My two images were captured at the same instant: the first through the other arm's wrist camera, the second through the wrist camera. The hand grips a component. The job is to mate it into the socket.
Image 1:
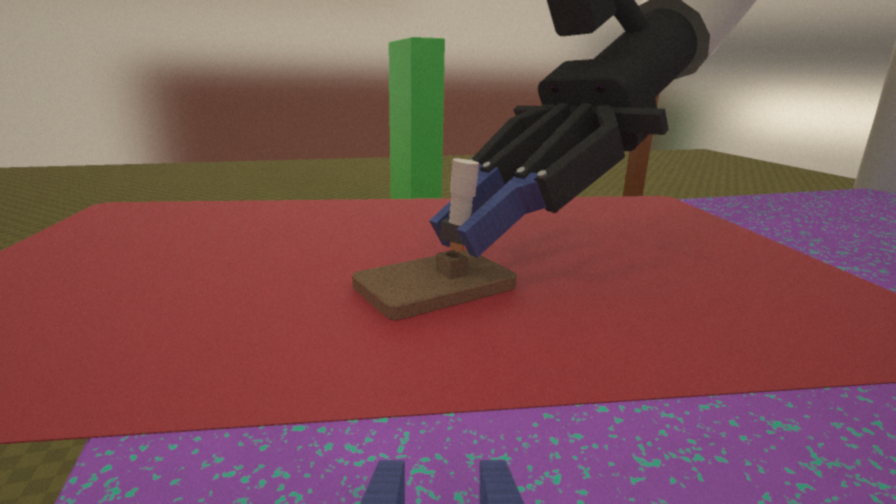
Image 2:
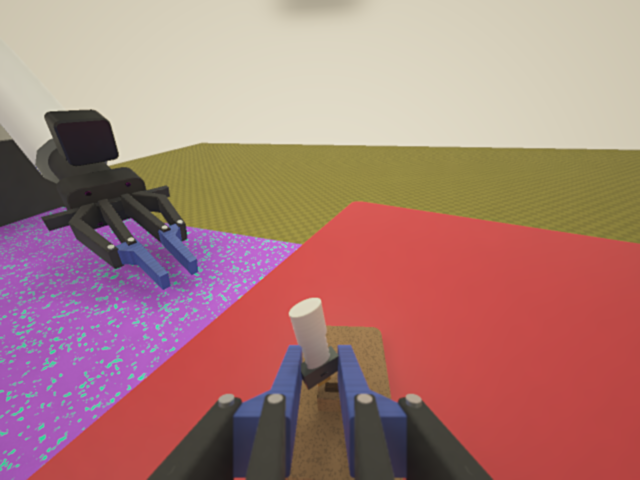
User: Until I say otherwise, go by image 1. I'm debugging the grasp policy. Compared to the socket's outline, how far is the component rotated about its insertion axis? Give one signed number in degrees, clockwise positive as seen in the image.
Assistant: -34.2°
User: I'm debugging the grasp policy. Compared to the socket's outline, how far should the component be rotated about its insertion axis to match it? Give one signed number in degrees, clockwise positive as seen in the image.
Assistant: 34.2°
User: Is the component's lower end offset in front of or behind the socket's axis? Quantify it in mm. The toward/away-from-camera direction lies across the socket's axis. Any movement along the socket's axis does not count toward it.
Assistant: 4 mm in front
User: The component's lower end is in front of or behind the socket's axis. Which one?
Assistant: In front
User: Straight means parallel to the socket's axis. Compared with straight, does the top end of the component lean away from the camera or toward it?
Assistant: toward
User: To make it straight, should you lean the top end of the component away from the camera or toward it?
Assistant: away
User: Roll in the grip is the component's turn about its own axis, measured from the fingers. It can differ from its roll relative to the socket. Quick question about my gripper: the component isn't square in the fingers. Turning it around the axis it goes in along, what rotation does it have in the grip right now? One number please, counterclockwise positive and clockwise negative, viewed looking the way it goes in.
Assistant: 29.5°
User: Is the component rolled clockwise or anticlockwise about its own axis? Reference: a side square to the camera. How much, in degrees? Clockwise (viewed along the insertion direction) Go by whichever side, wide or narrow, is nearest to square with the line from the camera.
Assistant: Unclear from this view: somewhere between 38.0° clockwise and 2.0° clockwise. A closer look or another angle would help.
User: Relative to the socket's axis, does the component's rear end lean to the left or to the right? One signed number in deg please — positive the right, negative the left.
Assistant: 3.6
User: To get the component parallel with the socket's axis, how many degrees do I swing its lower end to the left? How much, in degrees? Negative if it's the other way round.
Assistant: -3.6
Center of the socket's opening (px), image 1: [452, 255]
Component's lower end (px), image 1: [456, 249]
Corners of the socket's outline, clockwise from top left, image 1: [444, 253], [451, 252], [460, 256], [452, 258]
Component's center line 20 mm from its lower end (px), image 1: [460, 215]
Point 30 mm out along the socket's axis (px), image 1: [453, 203]
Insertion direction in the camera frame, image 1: [-0.02, 0.94, 0.35]
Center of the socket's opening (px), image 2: [332, 387]
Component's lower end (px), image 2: [323, 380]
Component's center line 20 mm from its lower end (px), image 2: [316, 354]
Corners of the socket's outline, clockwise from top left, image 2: [325, 382], [341, 382], [341, 392], [324, 391]
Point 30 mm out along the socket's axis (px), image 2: [331, 348]
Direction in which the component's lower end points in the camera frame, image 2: [0.15, 0.86, 0.49]
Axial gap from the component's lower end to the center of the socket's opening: 5 mm
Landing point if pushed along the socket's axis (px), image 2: [323, 386]
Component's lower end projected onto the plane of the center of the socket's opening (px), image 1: [456, 257]
